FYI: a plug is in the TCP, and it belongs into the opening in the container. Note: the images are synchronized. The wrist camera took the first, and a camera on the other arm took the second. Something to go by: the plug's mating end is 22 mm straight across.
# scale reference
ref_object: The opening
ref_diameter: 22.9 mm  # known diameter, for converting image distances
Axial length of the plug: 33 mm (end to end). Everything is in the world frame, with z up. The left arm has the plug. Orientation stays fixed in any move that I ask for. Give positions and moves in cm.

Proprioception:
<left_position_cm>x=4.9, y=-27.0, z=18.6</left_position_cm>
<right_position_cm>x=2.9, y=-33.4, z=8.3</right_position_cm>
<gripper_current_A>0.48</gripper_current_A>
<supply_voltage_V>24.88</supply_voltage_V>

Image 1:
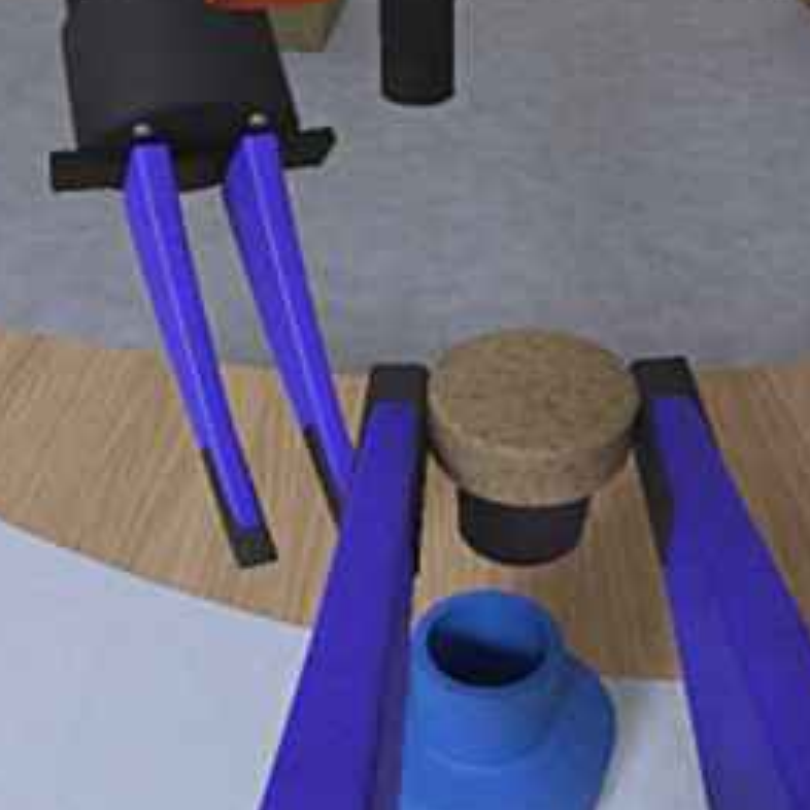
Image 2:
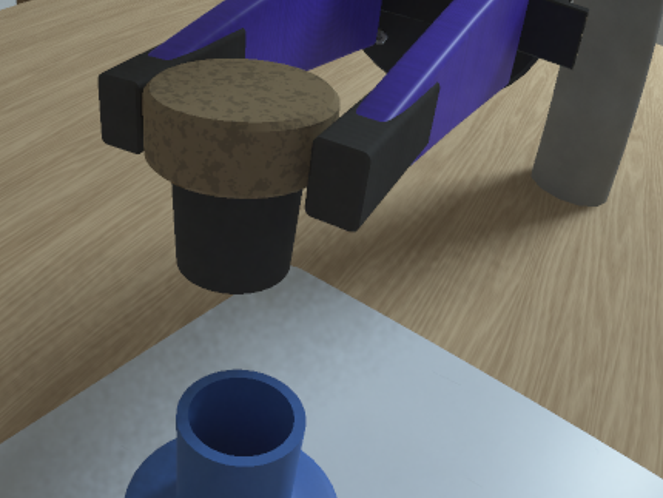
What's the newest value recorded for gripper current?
0.48 A
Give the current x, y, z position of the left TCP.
x=4.9, y=-27.0, z=18.6
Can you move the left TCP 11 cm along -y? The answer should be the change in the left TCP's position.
x=0.0, y=-11.0, z=0.0
